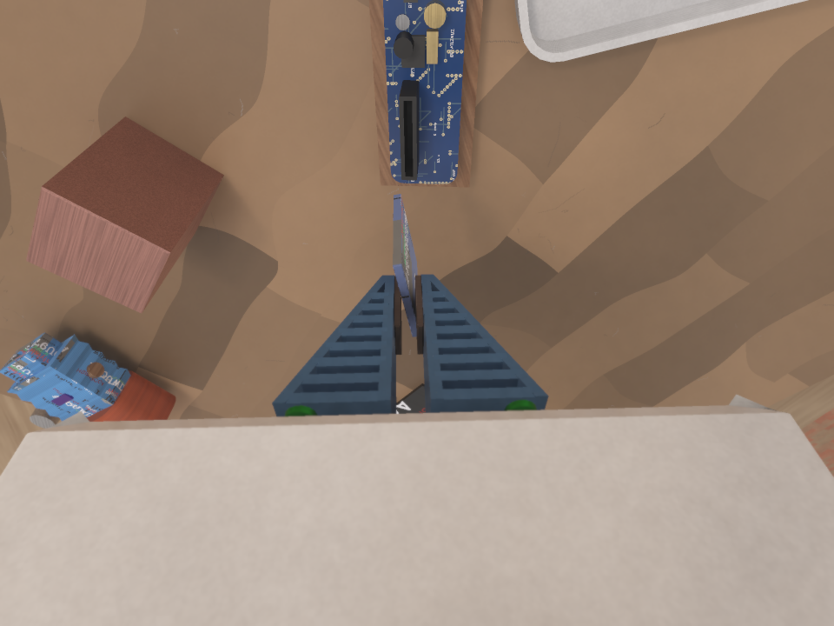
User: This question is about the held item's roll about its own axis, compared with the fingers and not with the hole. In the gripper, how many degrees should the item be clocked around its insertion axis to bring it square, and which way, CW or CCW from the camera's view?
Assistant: 10.2° CW
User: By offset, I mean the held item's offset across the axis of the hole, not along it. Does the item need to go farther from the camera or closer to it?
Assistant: Closer to the camera, by 13.7 mm.
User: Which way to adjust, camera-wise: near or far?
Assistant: Near.
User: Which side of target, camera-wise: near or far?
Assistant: Far.
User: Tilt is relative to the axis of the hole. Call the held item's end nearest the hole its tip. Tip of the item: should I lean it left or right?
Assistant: Right.
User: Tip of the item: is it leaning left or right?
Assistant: Left.
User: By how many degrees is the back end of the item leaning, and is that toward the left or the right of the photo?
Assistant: 4.9°, toward the right.
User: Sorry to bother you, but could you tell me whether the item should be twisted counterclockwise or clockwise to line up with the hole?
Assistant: Clockwise
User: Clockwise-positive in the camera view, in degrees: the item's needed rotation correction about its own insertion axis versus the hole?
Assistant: 10.2°
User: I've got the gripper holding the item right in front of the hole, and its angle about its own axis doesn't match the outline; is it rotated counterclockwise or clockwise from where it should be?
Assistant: It's rotated 10.2° counterclockwise from where it should be.
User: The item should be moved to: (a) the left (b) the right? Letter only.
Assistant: a
